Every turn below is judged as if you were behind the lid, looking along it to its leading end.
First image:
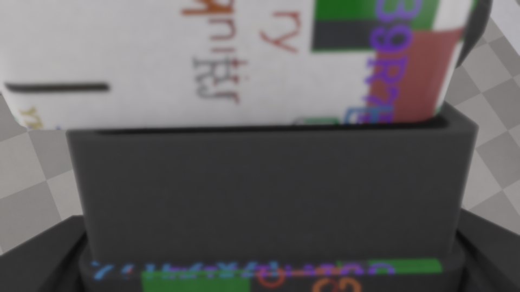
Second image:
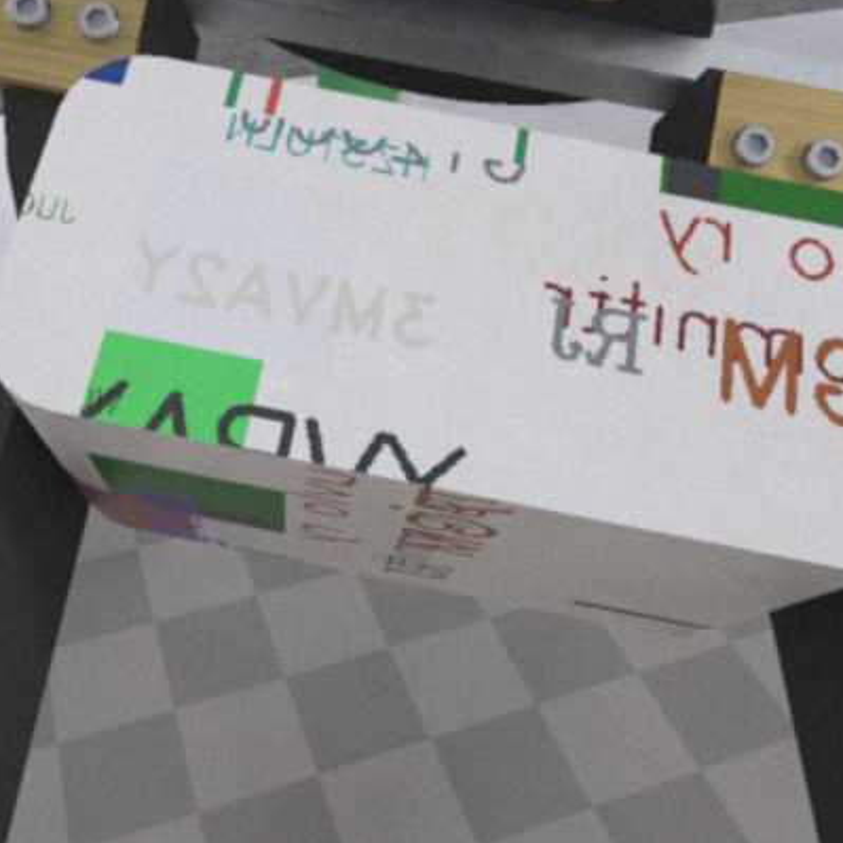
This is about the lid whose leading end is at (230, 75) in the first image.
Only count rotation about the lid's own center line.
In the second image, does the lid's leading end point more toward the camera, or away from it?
away
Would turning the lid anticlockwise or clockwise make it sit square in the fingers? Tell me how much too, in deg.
anticlockwise, 7.2°
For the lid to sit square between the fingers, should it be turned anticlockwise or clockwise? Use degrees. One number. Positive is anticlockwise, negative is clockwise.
7.2
